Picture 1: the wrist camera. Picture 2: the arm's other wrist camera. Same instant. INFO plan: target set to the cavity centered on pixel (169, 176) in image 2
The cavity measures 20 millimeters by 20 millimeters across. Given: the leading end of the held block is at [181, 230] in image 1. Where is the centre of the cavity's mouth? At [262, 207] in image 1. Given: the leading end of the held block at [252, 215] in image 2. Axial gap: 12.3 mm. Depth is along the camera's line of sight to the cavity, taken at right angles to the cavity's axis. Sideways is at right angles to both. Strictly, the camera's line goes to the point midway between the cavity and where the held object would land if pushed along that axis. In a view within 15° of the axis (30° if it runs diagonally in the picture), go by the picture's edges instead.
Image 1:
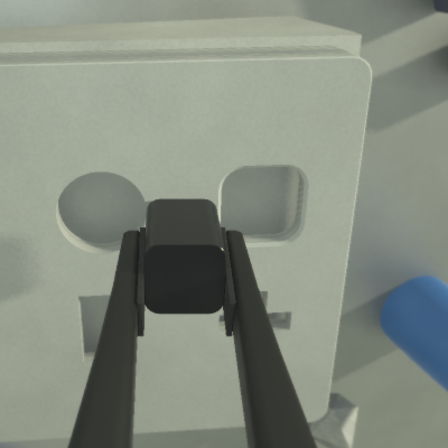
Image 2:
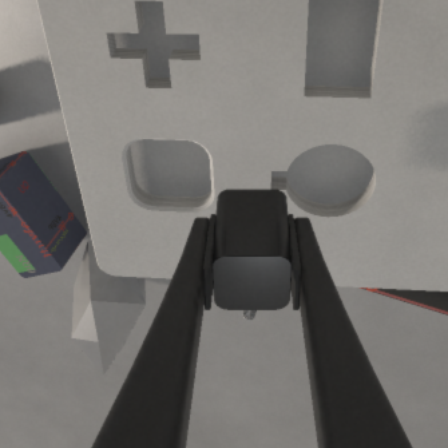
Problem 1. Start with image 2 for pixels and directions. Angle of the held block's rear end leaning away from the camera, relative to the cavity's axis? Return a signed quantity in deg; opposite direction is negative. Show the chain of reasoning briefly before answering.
If it were straight, the held block would be seen about 40° from end-on
It's seen about 40° from end-on
Its rear end leans 40 - 40 = 0°
Final answer: 0
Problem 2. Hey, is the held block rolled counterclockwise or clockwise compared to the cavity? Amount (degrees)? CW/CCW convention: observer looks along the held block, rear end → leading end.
clockwise, 1°
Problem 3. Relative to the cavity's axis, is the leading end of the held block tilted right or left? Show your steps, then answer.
Leading end at [252, 215]
20 mm back along its center line: [252, 281]
If it were straight, that would be at [244, 280]
The difference has a component of 7.2 px right
At about 5.09 px/mm, that's 7.2 / 5.09 = 1.4 mm
Its rear end leans asin(1.4 / 20) = 4° that way, so its leading end points left
Final answer: left
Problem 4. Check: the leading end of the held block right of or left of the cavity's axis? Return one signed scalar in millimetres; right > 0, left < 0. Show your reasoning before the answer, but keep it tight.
Leading end at [252, 215], cavity at [169, 176]
Gap along the axis ≈ 12.3 mm
Pushed straight in, it lands at [255, 182]
Its miss has a component of 86.0 px right
Scale that way ≈ 4.18 px/mm
Offset = 86.0 / 4.18 = 20.6 mm
Final answer: +20.6
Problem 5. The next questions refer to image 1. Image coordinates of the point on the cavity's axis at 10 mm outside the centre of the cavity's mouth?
[272, 225]
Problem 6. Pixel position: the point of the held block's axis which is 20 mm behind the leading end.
[184, 278]
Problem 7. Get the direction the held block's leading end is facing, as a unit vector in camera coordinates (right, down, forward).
[0.00, -0.41, 0.91]
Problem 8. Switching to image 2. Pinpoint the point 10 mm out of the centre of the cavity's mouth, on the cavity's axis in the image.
[160, 202]
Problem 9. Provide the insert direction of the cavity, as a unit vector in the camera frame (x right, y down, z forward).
[0.07, -0.60, 0.80]
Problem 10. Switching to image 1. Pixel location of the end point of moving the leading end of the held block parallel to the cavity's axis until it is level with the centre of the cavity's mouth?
[176, 207]
